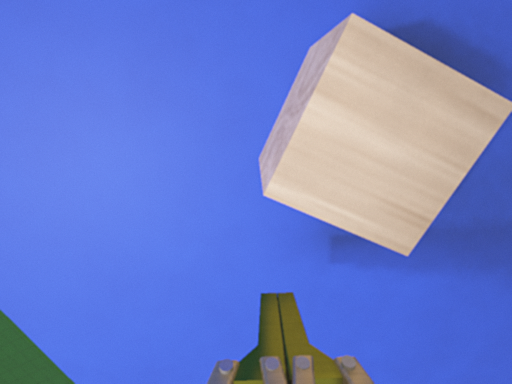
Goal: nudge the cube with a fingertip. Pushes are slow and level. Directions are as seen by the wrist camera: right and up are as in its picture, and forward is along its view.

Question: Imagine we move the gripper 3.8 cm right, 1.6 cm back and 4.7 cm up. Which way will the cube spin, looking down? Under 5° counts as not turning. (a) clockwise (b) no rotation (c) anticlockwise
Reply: c
